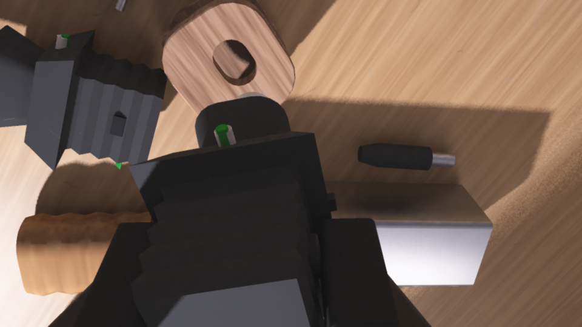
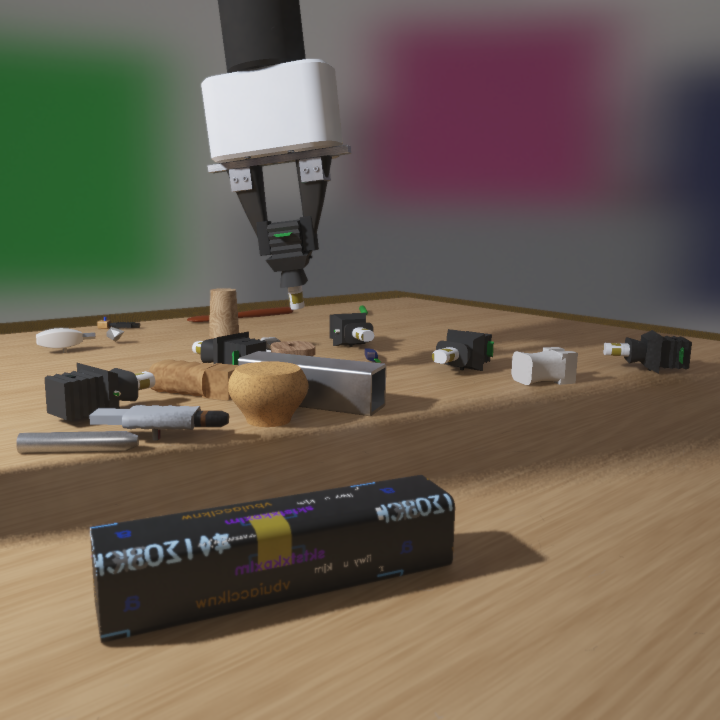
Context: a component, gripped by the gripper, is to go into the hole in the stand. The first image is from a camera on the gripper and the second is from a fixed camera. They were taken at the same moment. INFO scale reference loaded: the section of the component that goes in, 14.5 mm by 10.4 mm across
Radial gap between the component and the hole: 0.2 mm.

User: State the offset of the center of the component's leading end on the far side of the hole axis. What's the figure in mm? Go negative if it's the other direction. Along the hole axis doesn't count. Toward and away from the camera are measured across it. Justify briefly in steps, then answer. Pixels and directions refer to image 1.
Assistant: Image 1: tip at (255, 116), hole at (235, 63)
Image 2: tip at (297, 307), hole at (295, 345)
Let g be the gap along the axis, d the offset away from image 1's camera, and s the offset to the right in image 1
s ≈ 2.9 mm
In image 1 it looks 13.5 mm out along the axis: 0.32 g + 0.95 d - 0.03 s = 13.5
In image 2 it looks 29.5 mm out along the axis: 0.98 g - 0.18 d - 0.05 s = 29.5
Solving: g = 31.0 mm, d = 3.9 mm
Answer: +3.9

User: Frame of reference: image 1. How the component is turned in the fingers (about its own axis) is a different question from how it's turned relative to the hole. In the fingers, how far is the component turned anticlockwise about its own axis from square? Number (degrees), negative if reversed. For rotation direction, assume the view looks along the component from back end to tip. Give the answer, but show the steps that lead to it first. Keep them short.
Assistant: Across its tip, its midline runs from (235, 120) to (274, 112)
Square in the fingers, that would run from (235, 116) to (274, 116)
So it's rolled about 11° anticlockwise
Answer: +11

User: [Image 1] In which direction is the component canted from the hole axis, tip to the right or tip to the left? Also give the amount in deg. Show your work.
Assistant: Tip at (255, 116)
50 mm back along its center line: (243, 260)
If it were straight, that would be at (278, 236)
The difference has a component of 39.2 px to the left
At about 5.92 px/mm, that's 39.2 / 5.92 = 6.6 mm
Its back end leans asin(6.6 / 50) = 8° that way, so its tip points to the right
Answer: Right, 8 degrees

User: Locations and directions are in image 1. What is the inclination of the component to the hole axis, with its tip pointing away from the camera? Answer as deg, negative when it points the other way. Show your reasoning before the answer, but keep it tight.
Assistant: Tip at (255, 116)
50 mm back along its center line: (243, 260)
If it were straight, that would be at (278, 236)
The difference has a component of 19.2 px further from the camera
At about 4.69 px/mm, that's 19.2 / 4.69 = 4.1 mm
Its back end leans asin(4.1 / 50) = 5° that way, so its tip points nearer to the camera
Answer: -5

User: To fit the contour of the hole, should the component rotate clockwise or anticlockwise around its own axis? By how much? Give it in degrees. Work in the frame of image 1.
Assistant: Anticlockwise, 20 degrees
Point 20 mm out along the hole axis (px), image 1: (238, 87)
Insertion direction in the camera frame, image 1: [-0.13, -0.48, 0.87]
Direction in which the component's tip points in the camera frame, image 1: [-0.01, -0.56, 0.83]
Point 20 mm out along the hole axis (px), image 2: (295, 320)
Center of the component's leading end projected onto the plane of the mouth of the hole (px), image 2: (297, 346)
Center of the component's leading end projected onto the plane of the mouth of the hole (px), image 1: (246, 74)
